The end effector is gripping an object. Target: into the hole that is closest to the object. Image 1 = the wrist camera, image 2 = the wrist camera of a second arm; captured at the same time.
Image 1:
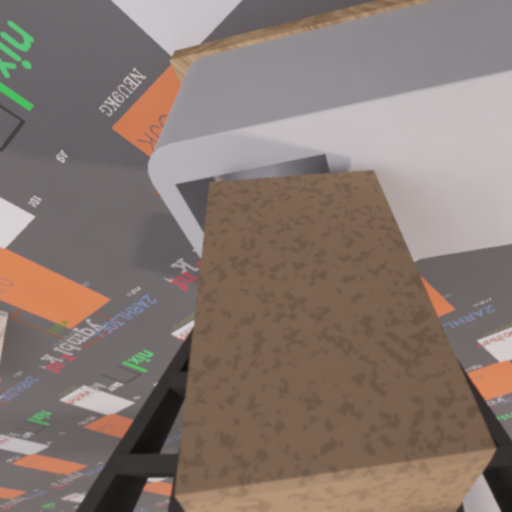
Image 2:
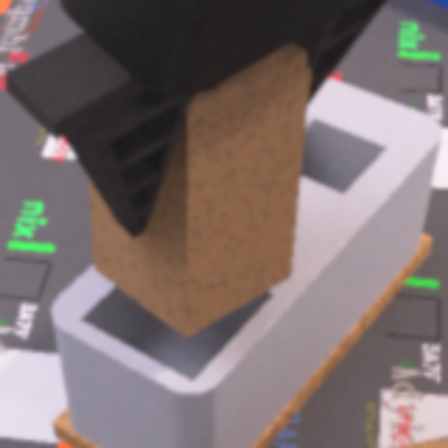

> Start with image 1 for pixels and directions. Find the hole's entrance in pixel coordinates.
[271, 225]
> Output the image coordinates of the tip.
[296, 236]
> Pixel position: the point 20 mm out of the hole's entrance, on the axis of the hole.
[268, 276]
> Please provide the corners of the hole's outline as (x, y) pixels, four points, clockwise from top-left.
[174, 184], [325, 153], [350, 258], [230, 278]
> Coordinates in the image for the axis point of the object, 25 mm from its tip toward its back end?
[305, 301]
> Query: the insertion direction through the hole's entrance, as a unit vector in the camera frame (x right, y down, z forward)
[-0.04, -0.73, 0.68]
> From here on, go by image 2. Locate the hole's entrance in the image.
[177, 306]
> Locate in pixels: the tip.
[192, 276]
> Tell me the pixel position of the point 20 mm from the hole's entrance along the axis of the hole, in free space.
[175, 258]
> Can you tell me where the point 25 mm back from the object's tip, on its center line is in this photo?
[193, 205]
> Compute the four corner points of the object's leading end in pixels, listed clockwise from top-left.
[99, 272], [197, 222], [286, 279], [186, 337]
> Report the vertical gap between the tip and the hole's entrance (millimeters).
7
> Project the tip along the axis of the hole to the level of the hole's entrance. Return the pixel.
[192, 291]
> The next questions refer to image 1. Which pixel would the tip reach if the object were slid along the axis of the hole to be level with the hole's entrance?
[296, 220]
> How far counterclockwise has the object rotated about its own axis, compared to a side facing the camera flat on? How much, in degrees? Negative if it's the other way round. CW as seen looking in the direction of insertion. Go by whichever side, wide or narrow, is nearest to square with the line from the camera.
-4
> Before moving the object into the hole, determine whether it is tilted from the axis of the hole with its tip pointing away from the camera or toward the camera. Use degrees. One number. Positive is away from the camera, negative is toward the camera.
5
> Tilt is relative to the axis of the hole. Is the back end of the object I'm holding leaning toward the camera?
Yes.
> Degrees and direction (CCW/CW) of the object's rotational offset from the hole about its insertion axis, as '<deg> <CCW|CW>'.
12 CW
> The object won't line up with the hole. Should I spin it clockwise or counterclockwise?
Spin it 12° counterclockwise.
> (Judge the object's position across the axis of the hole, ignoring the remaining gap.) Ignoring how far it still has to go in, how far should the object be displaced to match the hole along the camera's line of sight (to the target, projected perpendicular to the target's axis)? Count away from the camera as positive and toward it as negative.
+2 mm
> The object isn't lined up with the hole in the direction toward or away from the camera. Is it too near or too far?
Too near
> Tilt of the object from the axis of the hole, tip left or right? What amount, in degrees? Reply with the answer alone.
5° left
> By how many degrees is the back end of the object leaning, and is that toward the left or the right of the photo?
5°, toward the right.
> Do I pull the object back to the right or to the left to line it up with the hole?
left
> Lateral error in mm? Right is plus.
7 mm
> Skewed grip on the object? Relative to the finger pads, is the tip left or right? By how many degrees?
7° left
